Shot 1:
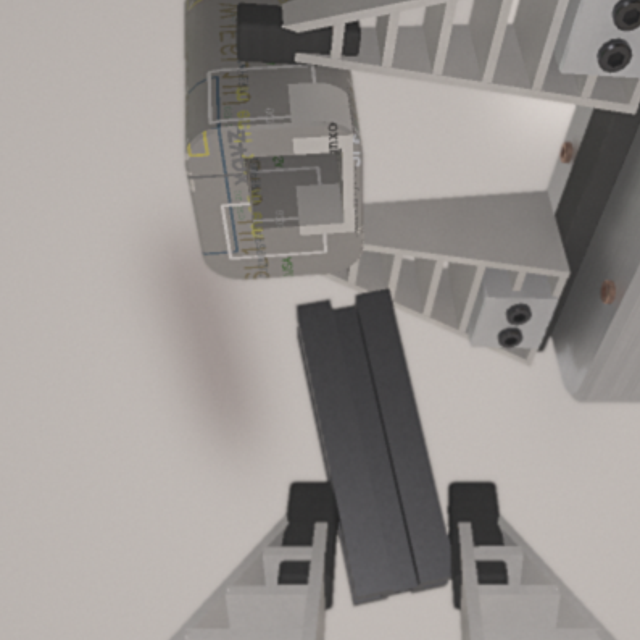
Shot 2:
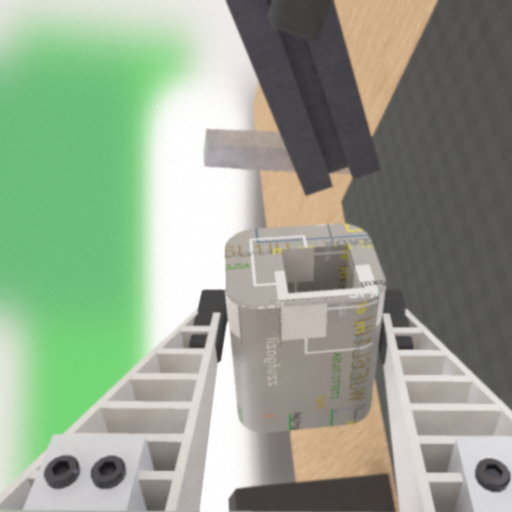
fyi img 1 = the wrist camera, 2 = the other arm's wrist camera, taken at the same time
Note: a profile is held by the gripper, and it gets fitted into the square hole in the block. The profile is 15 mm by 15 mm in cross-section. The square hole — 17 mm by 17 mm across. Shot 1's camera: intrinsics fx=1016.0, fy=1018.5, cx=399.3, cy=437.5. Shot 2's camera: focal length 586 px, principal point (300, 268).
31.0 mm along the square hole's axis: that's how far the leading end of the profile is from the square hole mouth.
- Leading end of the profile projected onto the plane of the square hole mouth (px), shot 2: (330, 282)
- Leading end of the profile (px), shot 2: (335, 160)
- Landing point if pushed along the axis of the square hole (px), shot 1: (326, 183)
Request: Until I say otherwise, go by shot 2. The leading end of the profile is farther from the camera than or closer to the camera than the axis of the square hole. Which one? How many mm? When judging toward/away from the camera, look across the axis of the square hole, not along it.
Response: Closer, 5.2 mm
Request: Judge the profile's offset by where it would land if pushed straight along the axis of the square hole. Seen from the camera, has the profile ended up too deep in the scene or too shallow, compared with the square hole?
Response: Too shallow
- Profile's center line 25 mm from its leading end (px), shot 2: (296, 46)
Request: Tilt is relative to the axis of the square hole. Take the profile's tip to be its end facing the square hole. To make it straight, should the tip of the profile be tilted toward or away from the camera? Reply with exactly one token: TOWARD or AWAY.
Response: TOWARD
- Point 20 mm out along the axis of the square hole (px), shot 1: (303, 273)
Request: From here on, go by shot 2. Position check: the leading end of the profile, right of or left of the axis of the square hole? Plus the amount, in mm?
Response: Right, 2.6 mm
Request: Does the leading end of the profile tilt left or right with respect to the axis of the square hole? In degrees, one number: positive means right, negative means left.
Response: 18
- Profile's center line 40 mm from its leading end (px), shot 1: (394, 554)
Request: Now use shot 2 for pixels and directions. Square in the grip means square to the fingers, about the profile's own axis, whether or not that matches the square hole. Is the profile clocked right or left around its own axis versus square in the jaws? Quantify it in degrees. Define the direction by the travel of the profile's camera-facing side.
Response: Left, 4°
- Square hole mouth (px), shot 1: (296, 191)
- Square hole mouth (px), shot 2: (319, 267)
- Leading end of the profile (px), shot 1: (341, 314)
